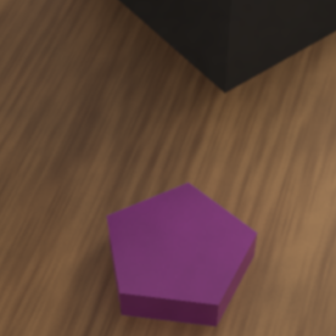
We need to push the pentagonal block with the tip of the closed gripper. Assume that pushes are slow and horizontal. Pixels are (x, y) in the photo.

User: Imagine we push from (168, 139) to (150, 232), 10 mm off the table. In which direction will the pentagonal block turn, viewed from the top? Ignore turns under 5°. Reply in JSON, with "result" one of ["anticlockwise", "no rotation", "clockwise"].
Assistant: {"result": "anticlockwise"}
